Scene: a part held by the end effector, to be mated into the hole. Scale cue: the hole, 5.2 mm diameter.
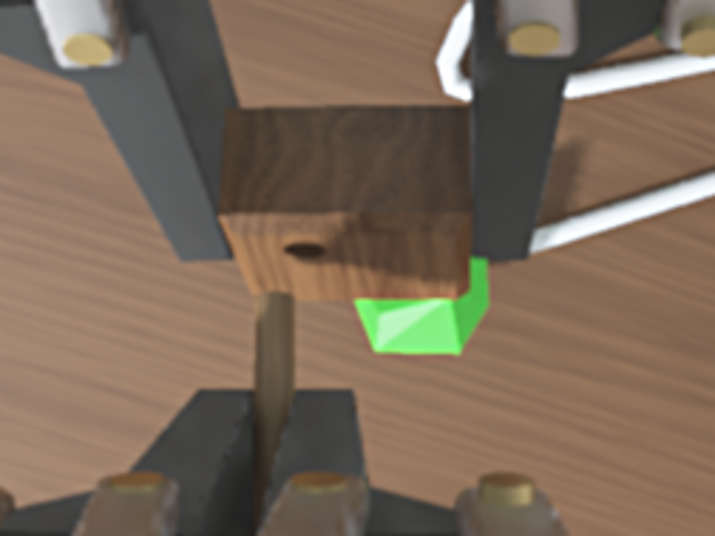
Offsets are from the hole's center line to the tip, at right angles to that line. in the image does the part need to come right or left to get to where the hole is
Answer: right
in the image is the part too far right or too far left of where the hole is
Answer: too far left
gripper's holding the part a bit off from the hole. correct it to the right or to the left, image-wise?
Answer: to the right
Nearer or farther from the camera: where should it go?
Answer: nearer
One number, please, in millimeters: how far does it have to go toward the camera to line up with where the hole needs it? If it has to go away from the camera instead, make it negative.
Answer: +3 mm
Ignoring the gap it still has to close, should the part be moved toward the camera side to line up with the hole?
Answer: Yes
